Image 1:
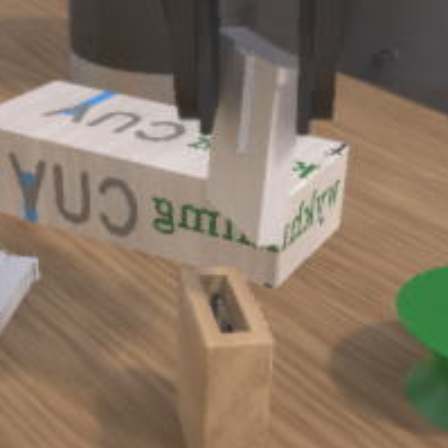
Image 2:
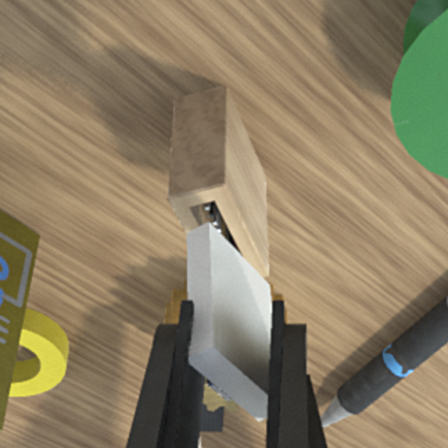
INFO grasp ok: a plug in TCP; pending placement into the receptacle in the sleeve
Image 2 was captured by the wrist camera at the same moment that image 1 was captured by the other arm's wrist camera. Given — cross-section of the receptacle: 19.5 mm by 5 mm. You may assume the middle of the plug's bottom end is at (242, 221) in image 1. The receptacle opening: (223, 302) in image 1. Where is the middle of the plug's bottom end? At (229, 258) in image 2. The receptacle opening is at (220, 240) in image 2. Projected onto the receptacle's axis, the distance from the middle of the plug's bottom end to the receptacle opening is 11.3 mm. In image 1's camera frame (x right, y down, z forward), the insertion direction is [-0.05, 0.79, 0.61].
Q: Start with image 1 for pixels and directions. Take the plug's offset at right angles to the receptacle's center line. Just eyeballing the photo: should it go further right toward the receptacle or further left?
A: It should go further left.

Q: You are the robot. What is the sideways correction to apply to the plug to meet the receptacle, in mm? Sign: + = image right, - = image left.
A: -2 mm

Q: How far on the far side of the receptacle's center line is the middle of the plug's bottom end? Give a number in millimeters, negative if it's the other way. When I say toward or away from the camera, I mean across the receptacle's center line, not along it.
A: +7

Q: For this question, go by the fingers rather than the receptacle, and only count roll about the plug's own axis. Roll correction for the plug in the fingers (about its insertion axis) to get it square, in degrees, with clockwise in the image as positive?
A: 29°

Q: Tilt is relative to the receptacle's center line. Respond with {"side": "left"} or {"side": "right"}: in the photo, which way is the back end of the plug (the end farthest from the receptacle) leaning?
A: {"side": "right"}

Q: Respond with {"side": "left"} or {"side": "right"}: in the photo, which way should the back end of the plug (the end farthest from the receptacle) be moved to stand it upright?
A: {"side": "left"}

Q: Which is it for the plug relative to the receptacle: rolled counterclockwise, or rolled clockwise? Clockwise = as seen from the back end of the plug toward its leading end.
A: counterclockwise

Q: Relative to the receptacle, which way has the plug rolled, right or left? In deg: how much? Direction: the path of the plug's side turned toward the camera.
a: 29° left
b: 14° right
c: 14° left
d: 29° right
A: b
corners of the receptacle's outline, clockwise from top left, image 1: (197, 275), (226, 274), (251, 331), (220, 333)
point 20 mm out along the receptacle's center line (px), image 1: (228, 185)
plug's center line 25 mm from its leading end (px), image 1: (259, 62)
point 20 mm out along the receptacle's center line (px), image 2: (219, 322)
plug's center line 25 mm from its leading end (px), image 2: (236, 374)
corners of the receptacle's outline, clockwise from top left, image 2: (188, 207), (214, 200), (250, 270), (226, 276)
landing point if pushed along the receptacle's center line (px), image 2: (229, 213)
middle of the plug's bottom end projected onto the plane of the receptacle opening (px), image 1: (239, 284)

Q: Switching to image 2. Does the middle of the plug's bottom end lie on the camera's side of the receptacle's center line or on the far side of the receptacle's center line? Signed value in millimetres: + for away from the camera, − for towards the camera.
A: -7

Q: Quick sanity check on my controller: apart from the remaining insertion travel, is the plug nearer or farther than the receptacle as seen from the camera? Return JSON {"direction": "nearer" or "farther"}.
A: {"direction": "nearer"}
